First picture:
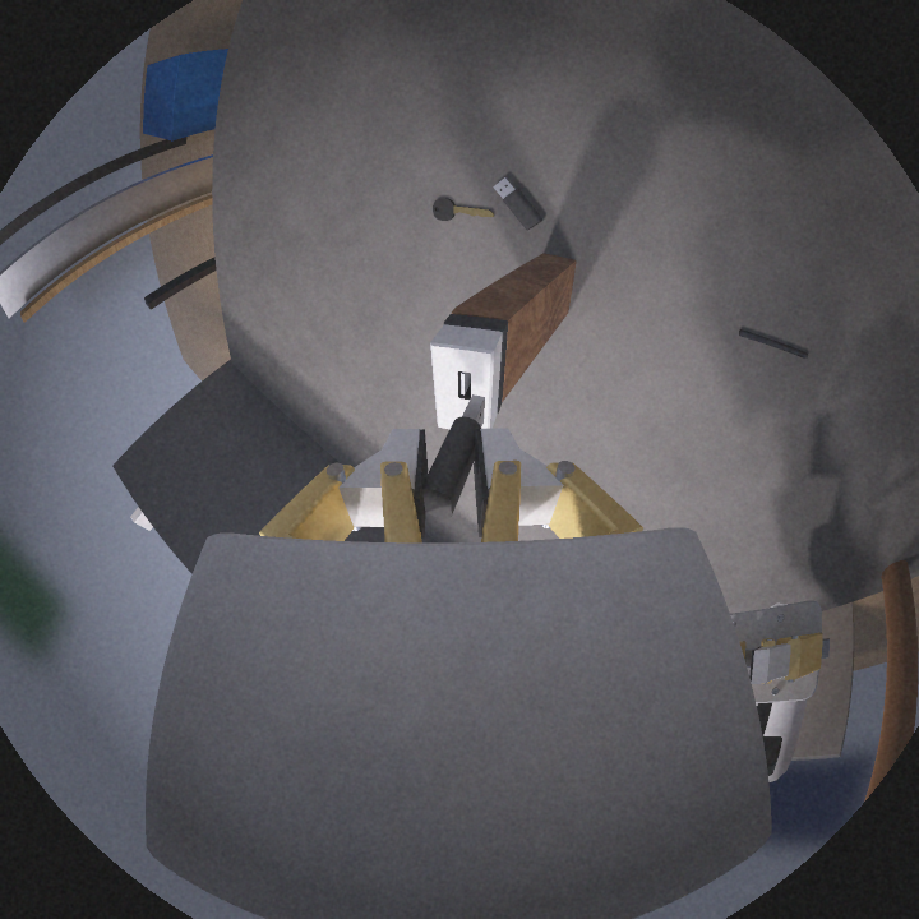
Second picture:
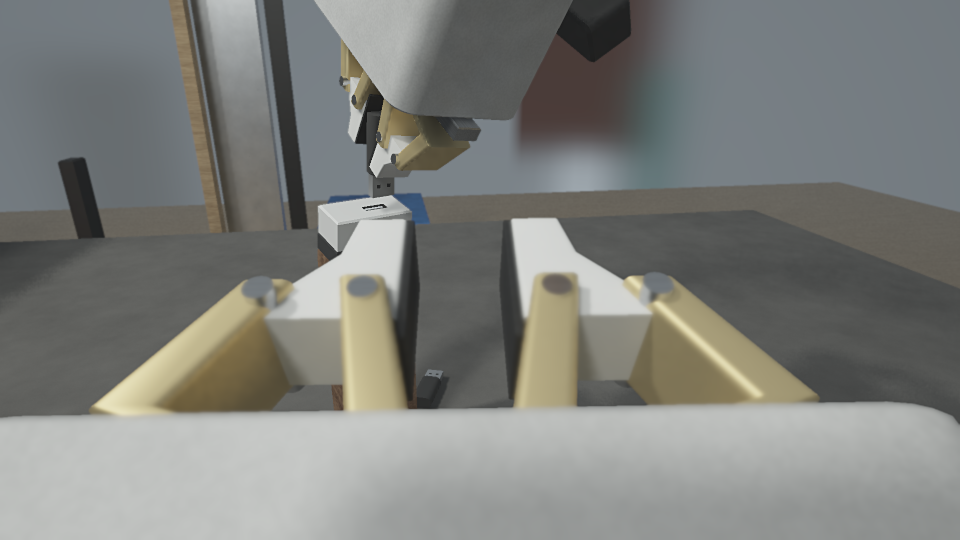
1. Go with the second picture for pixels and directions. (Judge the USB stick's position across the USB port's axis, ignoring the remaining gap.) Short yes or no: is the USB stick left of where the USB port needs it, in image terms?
No
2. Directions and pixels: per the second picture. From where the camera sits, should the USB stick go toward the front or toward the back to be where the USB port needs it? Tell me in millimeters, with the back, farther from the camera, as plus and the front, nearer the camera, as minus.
+7 mm
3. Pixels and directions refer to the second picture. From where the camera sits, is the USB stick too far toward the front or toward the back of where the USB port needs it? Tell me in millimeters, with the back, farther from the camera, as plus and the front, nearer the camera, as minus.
-7 mm
